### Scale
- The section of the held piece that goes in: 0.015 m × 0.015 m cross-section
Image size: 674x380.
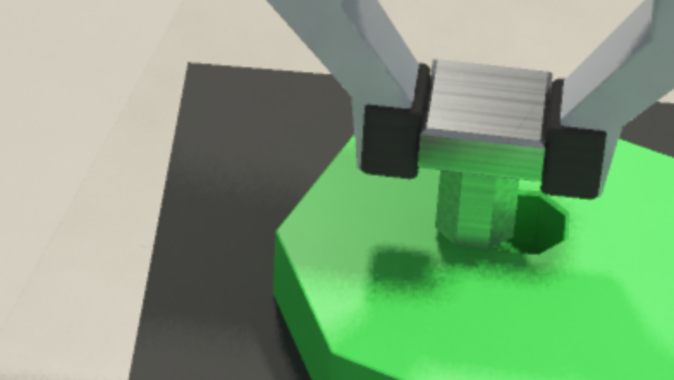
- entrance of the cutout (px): [520, 221]
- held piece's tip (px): [475, 221]
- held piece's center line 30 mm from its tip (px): [487, 100]
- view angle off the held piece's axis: 49°
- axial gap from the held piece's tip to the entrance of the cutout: 1.7 mm
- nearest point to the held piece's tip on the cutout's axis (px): [521, 214]
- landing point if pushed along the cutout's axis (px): [474, 228]
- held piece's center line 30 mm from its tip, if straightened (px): [488, 101]
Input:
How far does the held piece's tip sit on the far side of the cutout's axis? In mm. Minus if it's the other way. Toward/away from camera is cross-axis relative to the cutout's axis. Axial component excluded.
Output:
-3.7
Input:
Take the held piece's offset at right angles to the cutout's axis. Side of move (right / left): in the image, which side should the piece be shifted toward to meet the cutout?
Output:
Right
